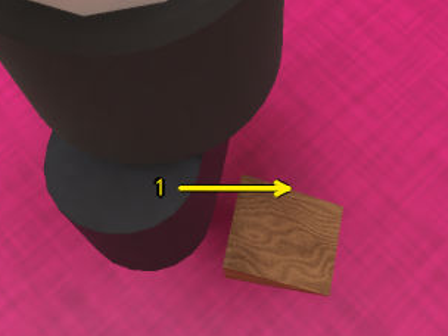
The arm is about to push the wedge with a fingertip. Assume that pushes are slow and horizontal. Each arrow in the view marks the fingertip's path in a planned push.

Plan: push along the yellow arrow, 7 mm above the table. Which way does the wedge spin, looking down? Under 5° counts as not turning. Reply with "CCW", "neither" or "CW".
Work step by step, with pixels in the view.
The push goes from (180, 188) to (288, 188).
In the view, it goes mostly right.
The center of mass is at (272, 235).
The push's line passes above the center of mass.
Pushing right, above the center of mass, turns it clockwise.
Answer: CW
